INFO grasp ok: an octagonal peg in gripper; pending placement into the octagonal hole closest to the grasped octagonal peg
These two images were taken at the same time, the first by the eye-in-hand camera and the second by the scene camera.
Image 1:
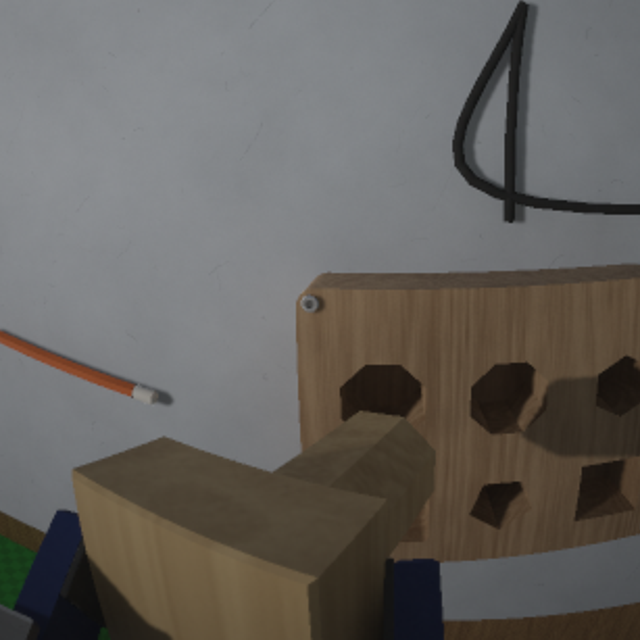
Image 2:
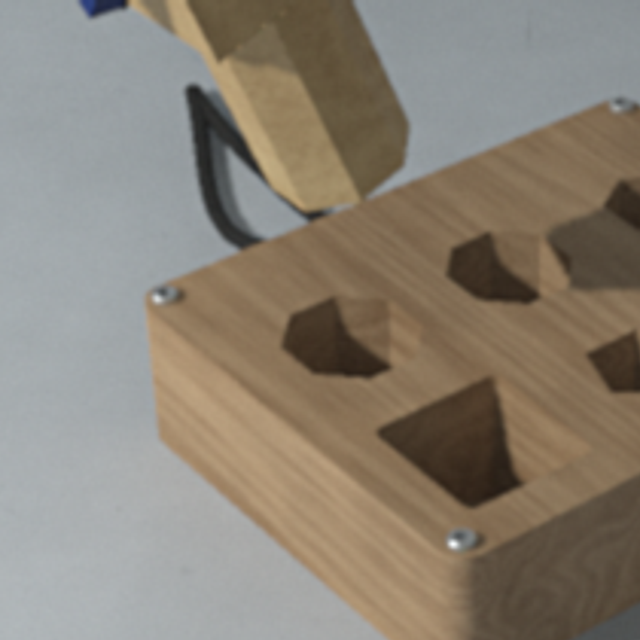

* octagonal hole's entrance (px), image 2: (352, 336)
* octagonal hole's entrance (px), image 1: (383, 403)
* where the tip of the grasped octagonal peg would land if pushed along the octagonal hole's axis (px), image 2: (348, 333)

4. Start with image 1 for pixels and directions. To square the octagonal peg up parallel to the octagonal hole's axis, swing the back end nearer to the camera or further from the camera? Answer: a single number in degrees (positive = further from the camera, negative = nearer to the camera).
3.3
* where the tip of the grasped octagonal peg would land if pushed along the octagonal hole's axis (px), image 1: (383, 400)
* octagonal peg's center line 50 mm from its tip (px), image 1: (291, 549)
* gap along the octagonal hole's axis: 48.8 mm

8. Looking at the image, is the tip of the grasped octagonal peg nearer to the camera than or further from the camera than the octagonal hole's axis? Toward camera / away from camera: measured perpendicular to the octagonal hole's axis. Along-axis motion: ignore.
nearer
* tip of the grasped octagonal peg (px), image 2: (341, 156)

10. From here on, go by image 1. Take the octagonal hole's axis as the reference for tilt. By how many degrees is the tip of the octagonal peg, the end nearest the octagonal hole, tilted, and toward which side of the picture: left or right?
20.7° to the right

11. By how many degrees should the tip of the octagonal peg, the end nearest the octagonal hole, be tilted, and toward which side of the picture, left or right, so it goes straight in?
20.7° to the left
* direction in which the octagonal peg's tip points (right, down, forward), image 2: [0.25, 0.55, 0.80]
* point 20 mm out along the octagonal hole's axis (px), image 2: (349, 266)
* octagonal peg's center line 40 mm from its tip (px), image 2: (274, 21)
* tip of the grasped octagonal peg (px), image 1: (381, 462)
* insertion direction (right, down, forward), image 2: [-0.06, 0.71, 0.70]

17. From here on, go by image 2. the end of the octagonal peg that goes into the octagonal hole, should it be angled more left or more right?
left

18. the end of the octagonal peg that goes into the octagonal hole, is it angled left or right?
right
